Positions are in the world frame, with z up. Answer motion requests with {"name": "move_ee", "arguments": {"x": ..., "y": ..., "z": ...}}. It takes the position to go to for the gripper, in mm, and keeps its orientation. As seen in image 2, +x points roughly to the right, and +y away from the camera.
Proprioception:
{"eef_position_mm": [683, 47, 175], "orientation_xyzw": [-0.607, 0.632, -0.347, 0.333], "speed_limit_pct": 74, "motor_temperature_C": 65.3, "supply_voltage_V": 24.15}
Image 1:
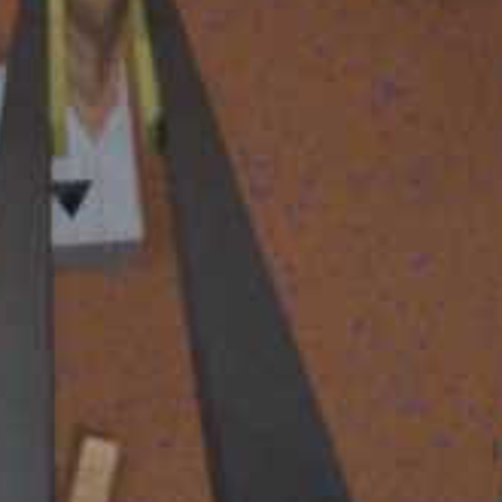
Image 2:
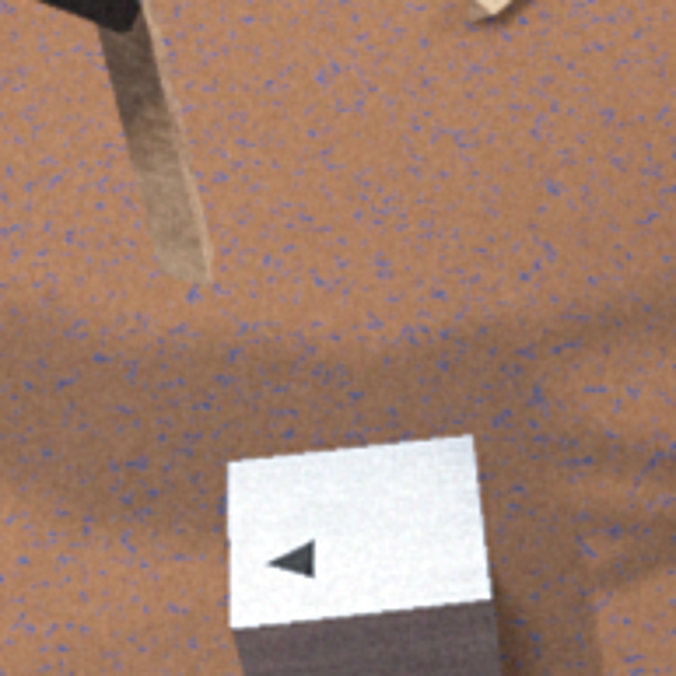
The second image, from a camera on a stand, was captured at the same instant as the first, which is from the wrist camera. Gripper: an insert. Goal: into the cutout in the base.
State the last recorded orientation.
[-0.607, 0.632, -0.347, 0.333]
